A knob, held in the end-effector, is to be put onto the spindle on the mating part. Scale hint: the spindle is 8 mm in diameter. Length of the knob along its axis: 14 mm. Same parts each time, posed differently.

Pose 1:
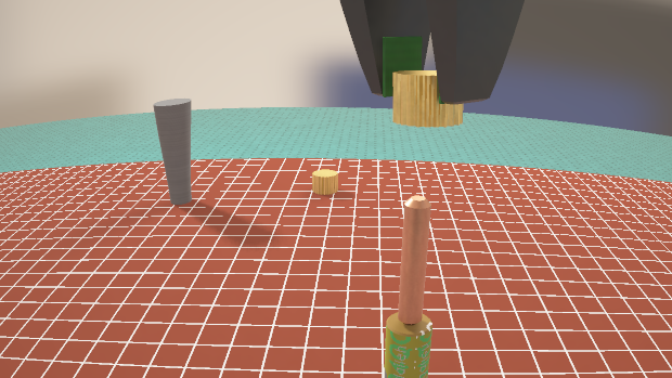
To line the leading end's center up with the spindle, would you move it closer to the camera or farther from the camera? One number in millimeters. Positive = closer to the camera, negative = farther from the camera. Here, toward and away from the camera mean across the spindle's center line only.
-1.0
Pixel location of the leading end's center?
[427, 121]
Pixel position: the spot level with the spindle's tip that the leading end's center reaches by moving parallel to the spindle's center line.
[422, 199]
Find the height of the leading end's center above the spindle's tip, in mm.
23.6 mm

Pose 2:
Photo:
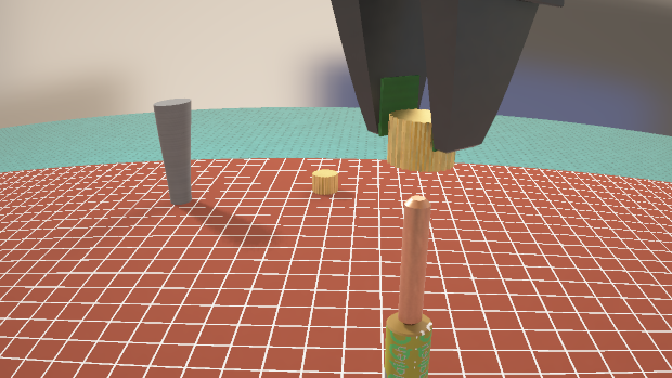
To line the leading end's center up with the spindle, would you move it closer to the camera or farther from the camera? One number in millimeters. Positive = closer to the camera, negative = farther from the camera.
0.0
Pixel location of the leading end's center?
[420, 162]
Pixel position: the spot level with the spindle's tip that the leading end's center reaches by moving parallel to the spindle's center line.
[418, 198]
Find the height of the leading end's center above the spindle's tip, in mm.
11.2 mm
